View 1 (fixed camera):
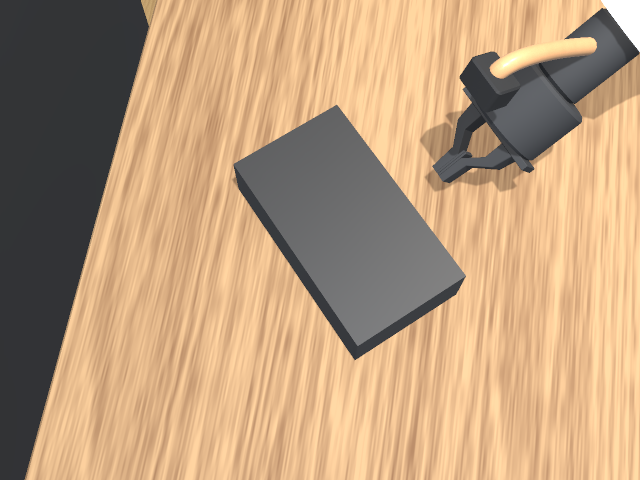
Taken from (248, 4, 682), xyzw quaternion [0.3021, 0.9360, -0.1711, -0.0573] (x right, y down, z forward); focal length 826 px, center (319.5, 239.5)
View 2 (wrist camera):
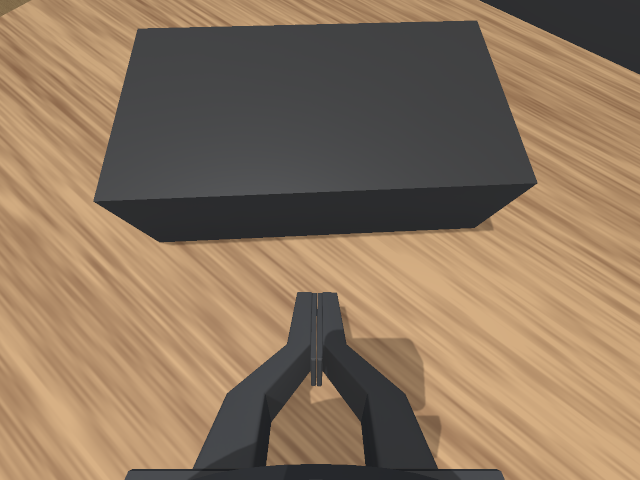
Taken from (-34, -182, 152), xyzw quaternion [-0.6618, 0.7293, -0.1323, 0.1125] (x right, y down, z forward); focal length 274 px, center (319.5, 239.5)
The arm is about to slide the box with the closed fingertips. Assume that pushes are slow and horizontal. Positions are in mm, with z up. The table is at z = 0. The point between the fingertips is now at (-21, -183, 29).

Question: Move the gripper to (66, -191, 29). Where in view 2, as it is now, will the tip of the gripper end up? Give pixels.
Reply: (315, 143)

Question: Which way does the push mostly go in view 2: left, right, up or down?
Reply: up

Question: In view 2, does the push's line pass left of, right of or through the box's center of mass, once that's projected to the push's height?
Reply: Through it

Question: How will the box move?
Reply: It slides along with almost no turn.
